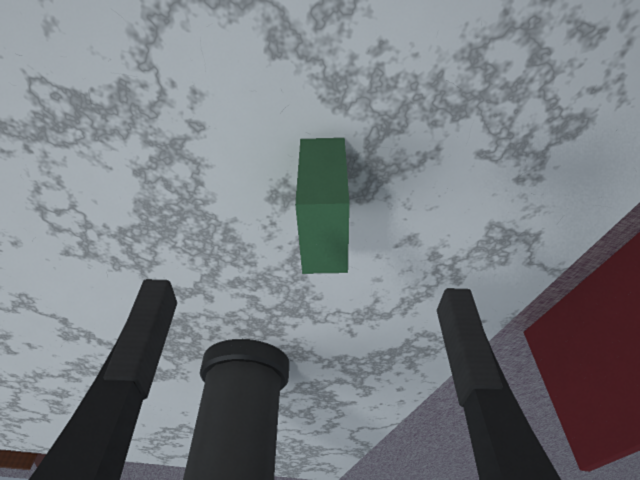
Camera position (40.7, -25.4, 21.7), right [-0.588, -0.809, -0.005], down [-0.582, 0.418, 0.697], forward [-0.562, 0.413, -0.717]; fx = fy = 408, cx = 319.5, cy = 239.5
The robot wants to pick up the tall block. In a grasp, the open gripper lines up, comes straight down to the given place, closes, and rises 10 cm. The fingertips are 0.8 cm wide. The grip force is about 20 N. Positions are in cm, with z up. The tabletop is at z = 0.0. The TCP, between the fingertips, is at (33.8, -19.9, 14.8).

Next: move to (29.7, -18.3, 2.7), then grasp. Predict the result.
It's held firmly, and lifts cleanly.

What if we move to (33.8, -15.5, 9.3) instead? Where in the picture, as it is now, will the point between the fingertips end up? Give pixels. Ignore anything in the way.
(226, 228)

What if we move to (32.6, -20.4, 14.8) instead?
(346, 310)
